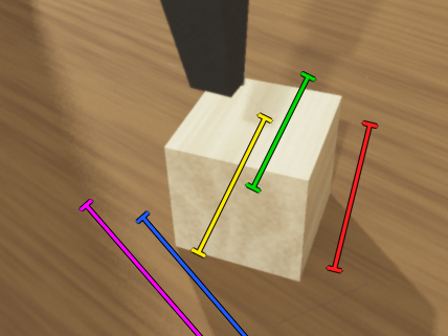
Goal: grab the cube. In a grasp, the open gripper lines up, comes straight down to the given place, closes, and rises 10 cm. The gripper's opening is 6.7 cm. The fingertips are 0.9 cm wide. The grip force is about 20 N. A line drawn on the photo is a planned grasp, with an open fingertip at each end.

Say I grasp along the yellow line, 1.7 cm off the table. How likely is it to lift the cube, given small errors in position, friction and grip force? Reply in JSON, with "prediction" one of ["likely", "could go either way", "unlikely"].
{"prediction": "likely"}
